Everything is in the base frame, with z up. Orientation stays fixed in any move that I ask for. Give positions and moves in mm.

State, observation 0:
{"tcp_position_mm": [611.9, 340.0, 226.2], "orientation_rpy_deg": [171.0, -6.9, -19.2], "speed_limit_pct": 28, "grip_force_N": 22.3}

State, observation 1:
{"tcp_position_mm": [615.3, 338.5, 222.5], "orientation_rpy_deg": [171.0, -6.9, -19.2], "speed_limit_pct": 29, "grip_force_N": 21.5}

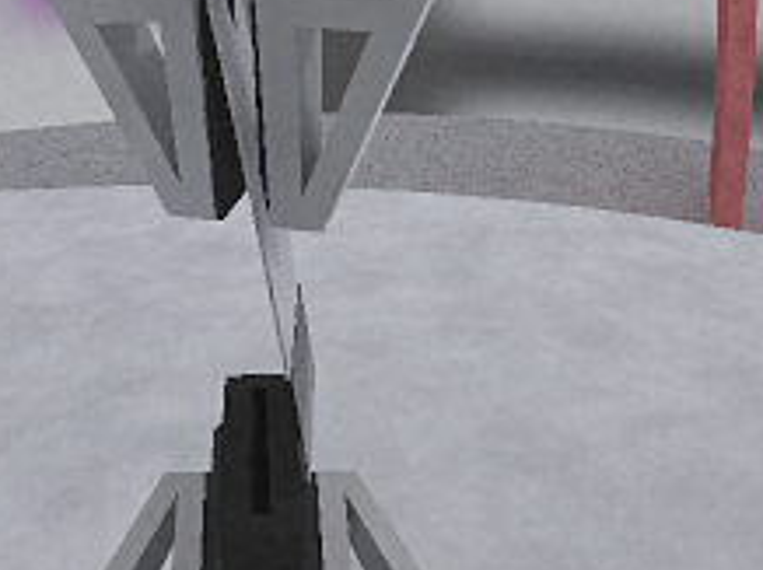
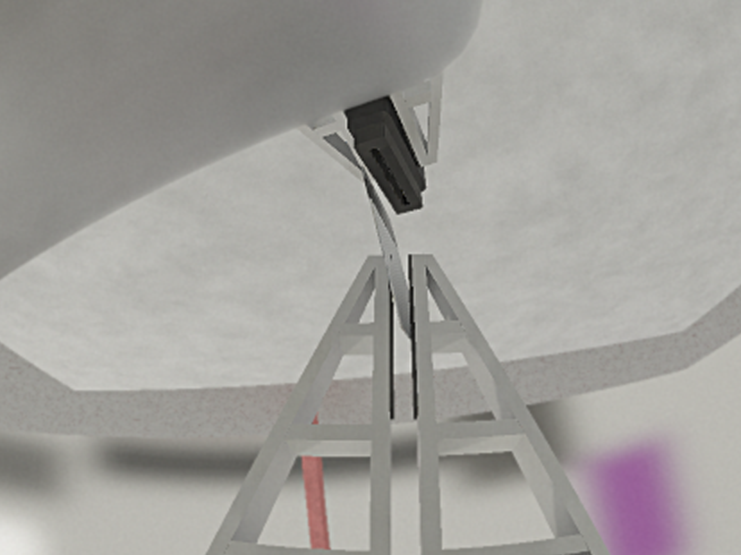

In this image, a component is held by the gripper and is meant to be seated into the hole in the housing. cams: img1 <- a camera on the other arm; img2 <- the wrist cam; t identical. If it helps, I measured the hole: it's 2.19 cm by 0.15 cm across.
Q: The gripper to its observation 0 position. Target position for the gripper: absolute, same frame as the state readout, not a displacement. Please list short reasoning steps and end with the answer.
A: Now at [615.3, 338.5, 222.5]
Move by [-3.4, 1.5, 3.7]
x: 615.3 - 3.4 = 611.9
y: 338.5 + 1.5 = 340.0
z: 222.5 + 3.7 = 226.2
=> [611.9, 340.0, 226.2]

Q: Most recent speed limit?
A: 29%
